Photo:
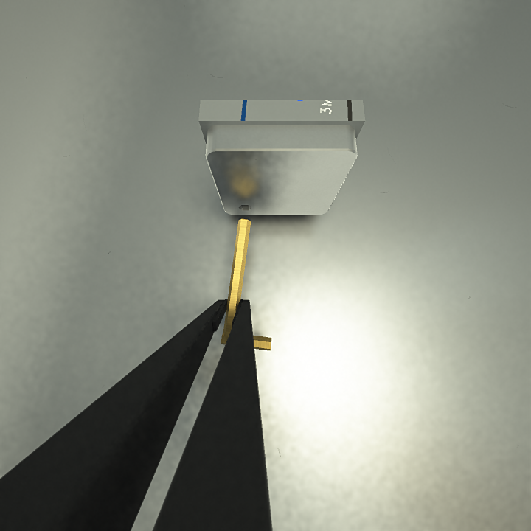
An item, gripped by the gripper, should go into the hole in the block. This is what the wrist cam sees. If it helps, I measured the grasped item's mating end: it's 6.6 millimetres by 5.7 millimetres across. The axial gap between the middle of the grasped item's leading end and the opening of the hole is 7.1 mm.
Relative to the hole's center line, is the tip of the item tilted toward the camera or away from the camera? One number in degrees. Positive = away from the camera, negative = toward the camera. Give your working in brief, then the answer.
If it were straight, the item would be seen about 65° from end-on
It's seen about 76° from end-on
Its tail end leans 76 - 65 = 11° away from the camera, so its tip points toward the camera
So: -11

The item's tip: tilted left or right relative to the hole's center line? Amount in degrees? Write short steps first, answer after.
Tip at [244, 220]
50 mm back along its center line: [231, 316]
If it were straight, that would be at [242, 317]
The difference has a component of 11.2 px left
At about 2.05 px/mm, that's 11.2 / 2.05 = 5.5 mm
Its tail end leans asin(5.5 / 50) = 6° that way, so its tip points right
So: 6 degrees right

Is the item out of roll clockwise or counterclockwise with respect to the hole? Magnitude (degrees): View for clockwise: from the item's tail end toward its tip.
Unclear from this view: somewhere between 27 degrees clockwise and 10 degrees counterclockwise. A closer look or another angle would help.

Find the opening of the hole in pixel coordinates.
[245, 207]

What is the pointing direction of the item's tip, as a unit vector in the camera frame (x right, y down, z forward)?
[0.13, -0.99, 0.07]

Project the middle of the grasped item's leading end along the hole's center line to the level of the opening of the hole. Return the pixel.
[245, 207]
